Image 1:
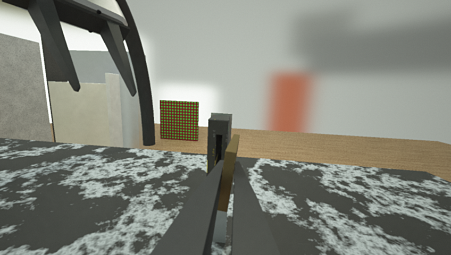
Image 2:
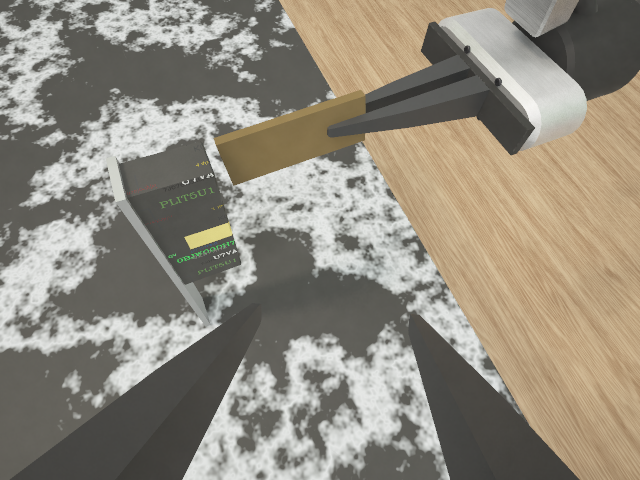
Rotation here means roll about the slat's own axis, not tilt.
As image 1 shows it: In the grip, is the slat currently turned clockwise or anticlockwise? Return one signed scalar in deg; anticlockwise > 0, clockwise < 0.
-5.1
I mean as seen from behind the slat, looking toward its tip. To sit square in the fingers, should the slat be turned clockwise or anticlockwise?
anticlockwise
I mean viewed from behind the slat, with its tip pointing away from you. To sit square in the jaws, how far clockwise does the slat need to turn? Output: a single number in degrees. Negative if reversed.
-5.1
